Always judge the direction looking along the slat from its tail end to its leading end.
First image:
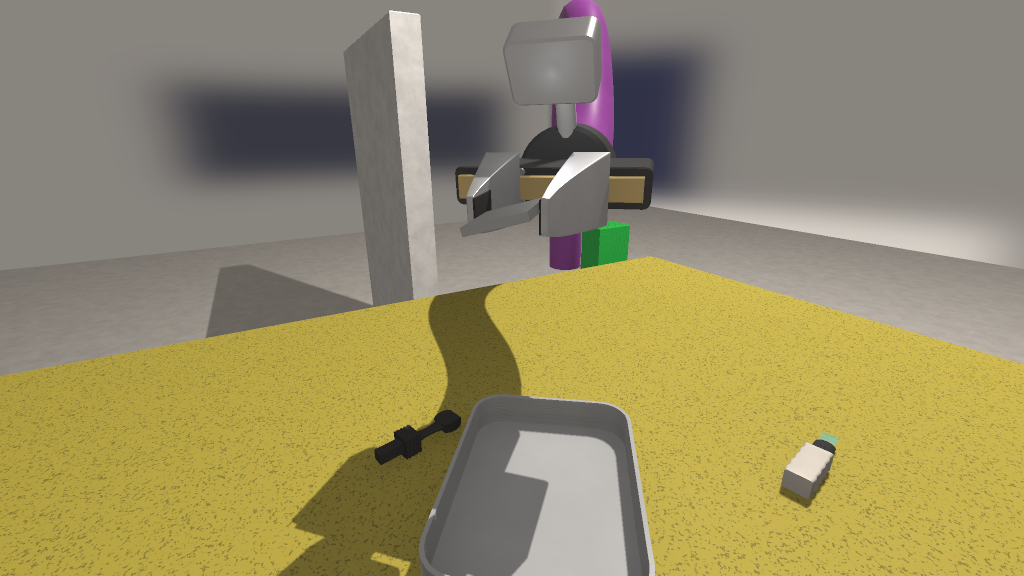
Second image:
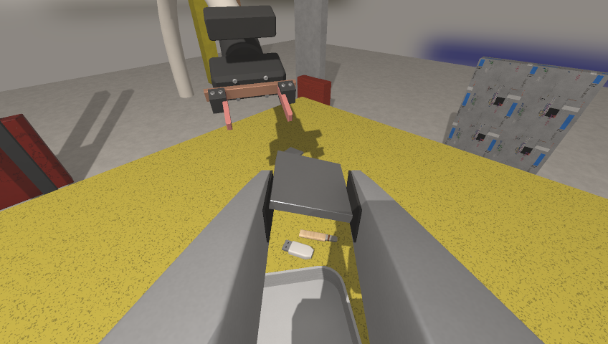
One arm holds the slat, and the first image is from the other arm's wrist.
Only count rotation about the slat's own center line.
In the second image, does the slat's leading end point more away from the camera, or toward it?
away
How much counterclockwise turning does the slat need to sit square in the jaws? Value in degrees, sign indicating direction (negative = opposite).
+15
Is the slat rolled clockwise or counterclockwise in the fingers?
clockwise
